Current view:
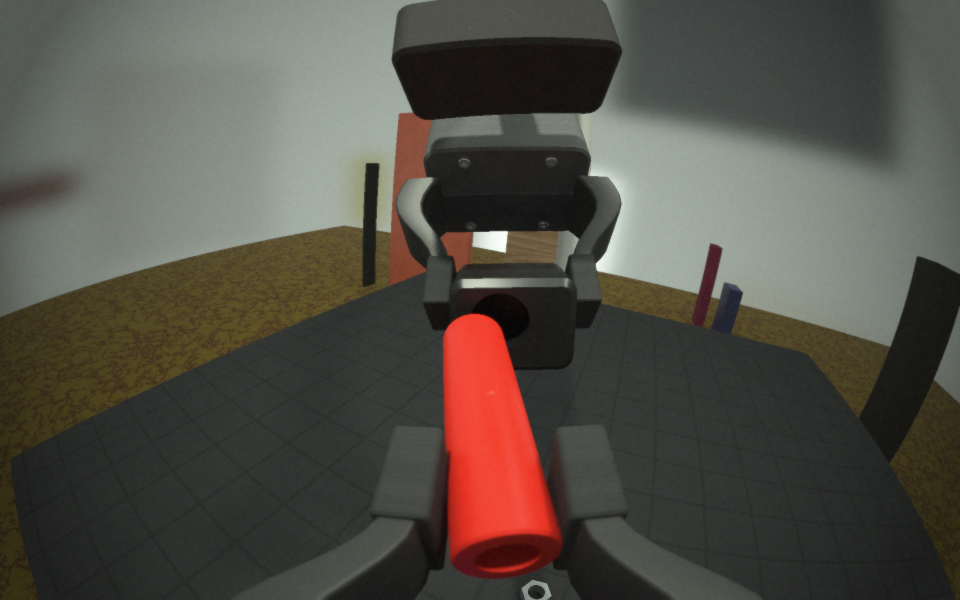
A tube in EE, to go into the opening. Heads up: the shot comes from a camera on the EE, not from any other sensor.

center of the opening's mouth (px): (499, 322)
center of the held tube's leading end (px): (473, 341)
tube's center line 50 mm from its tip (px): (494, 474)
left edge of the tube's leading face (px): (443, 341)
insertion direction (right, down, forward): [0.05, -0.28, 0.96]
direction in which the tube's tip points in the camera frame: [-0.09, -0.41, 0.91]
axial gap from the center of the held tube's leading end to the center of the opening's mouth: 4.4 mm

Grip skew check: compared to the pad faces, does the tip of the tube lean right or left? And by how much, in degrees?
left, 8°

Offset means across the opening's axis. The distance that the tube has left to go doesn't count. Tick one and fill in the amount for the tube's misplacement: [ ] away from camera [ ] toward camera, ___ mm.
Away from camera, 5.1 mm

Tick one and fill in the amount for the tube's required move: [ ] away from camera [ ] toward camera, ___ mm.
Toward camera, 5.1 mm

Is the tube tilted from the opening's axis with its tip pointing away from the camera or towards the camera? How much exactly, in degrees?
towards, 8°

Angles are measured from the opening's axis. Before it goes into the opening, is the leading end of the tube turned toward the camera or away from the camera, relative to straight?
toward
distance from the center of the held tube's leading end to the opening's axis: 9.0 mm
